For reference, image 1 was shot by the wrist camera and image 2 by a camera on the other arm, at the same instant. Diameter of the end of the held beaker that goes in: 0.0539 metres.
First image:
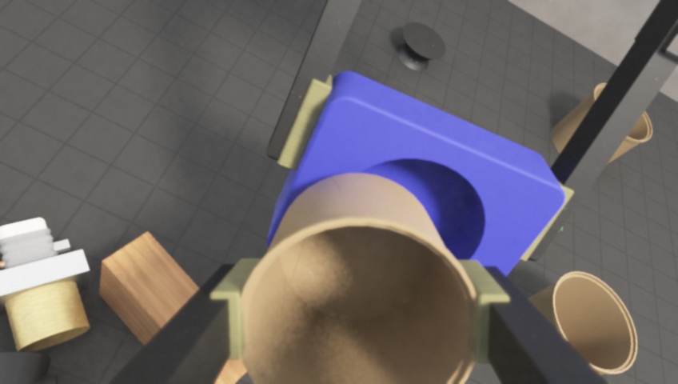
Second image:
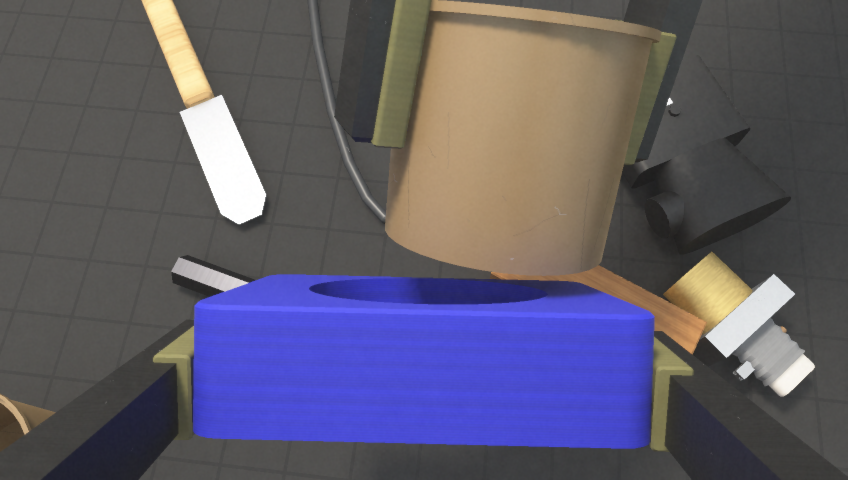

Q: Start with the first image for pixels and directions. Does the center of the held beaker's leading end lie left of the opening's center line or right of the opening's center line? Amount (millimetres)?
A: 18 mm left

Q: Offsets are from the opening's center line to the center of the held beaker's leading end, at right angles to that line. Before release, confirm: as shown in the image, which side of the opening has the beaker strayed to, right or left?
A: Left

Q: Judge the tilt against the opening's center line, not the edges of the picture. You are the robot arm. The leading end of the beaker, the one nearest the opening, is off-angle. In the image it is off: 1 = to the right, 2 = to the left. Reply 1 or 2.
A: 2

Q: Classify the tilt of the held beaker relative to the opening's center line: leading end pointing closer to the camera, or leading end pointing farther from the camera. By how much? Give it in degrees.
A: 15.0° farther

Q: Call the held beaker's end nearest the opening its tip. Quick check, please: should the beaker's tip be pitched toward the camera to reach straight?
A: Yes
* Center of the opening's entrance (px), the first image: (405, 228)
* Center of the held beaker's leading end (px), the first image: (356, 250)
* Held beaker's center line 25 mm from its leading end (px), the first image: (356, 283)
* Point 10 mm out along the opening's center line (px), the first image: (407, 245)
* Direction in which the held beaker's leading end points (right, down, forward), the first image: [0.02, -0.28, 0.96]
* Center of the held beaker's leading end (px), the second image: (492, 238)
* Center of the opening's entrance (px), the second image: (428, 289)
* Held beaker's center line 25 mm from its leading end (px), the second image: (507, 138)
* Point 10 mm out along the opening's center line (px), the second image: (429, 247)
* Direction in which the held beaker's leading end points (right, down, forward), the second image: [-0.12, 0.95, 0.27]
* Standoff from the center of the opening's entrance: 12 mm
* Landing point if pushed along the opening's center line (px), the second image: (490, 287)
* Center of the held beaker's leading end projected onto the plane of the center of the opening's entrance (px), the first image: (356, 229)

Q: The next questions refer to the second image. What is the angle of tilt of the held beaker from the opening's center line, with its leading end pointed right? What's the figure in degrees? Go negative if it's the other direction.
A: -6.2

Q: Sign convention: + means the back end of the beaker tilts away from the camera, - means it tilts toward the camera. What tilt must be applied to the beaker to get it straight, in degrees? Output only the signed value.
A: +13.8

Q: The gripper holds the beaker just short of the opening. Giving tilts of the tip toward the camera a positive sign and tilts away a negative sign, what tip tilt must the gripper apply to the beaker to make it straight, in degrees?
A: +13.8°
